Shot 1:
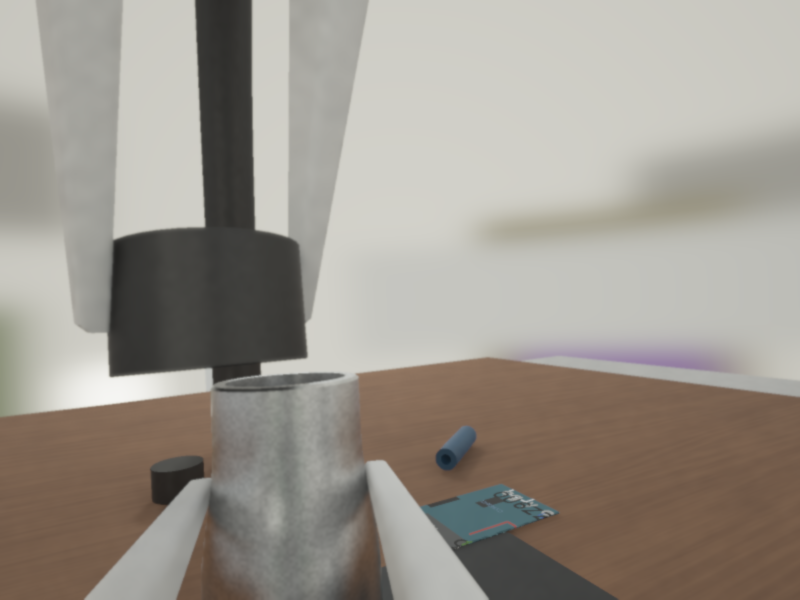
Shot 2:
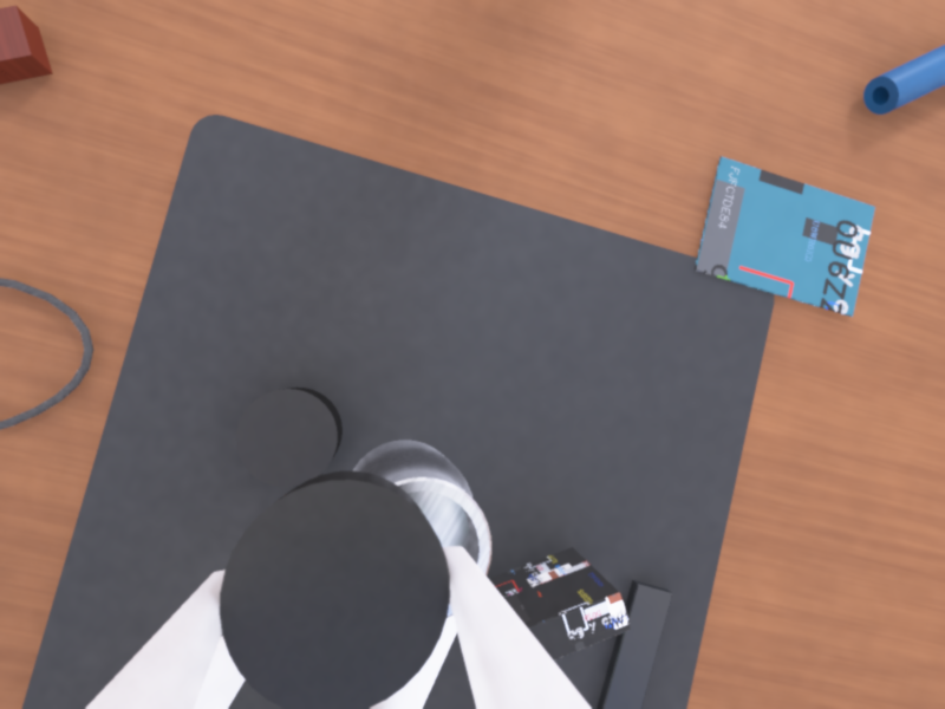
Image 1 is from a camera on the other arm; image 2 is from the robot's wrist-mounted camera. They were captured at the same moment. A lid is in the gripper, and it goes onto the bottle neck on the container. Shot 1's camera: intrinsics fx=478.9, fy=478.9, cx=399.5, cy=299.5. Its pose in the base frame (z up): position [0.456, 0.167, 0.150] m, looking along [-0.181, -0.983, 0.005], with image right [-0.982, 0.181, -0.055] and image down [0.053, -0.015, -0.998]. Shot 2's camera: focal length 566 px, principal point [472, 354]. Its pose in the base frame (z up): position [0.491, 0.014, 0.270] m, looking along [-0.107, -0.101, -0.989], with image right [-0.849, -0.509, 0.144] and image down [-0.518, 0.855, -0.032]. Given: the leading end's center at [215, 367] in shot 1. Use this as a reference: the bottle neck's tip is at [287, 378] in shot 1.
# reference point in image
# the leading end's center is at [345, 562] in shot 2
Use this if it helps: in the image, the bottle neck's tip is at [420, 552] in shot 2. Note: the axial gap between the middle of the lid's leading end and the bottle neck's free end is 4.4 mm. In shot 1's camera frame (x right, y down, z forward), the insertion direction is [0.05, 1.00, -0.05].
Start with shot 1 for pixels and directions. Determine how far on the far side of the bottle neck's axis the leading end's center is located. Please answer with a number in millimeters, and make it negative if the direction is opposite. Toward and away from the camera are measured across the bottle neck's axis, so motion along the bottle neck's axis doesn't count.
-7.1

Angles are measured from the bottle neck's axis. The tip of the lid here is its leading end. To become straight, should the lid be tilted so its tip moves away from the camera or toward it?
It should be tilted so its tip moves away from the camera.

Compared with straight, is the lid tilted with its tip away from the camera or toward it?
It's tilted with its tip toward the camera.

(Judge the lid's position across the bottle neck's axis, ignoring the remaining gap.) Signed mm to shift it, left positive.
-15.7 mm

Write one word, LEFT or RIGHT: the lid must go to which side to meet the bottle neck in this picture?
RIGHT
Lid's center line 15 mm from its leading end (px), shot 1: [211, 300]
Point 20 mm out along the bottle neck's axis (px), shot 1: [283, 297]
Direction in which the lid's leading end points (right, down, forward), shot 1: [0.10, 0.99, -0.10]
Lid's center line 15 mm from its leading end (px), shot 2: [342, 579]
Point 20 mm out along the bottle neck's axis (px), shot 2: [429, 579]
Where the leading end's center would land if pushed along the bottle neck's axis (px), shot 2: [346, 556]
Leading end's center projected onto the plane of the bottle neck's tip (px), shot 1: [216, 387]

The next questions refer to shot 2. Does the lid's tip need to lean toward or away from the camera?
It needs to lean toward the camera.

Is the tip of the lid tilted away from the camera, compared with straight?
Yes
